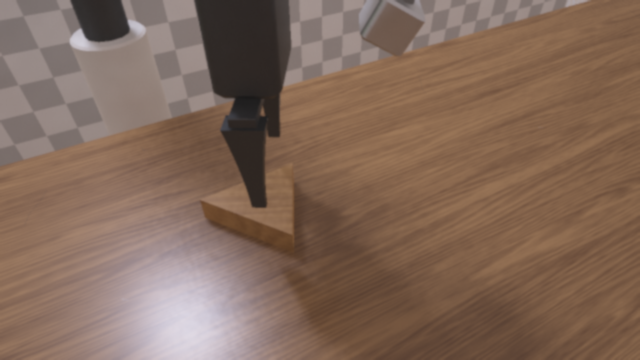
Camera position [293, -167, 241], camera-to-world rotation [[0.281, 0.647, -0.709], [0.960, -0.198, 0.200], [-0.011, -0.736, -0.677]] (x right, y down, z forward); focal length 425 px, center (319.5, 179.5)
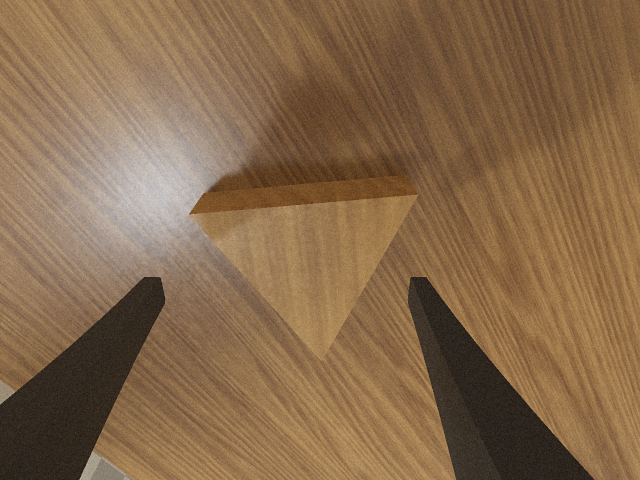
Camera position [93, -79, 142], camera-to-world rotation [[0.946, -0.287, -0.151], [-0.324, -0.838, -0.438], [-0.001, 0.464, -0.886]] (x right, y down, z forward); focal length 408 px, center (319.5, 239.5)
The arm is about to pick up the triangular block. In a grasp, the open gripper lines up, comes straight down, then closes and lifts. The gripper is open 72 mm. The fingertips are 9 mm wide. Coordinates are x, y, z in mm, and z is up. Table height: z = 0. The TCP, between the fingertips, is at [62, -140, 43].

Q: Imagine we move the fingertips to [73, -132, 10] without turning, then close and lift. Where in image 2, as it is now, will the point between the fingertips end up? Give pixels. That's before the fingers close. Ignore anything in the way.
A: [315, 207]

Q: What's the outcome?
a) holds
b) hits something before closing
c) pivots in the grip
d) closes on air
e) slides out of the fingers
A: b

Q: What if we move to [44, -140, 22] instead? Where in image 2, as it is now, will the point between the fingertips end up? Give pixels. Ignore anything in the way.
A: [241, 267]
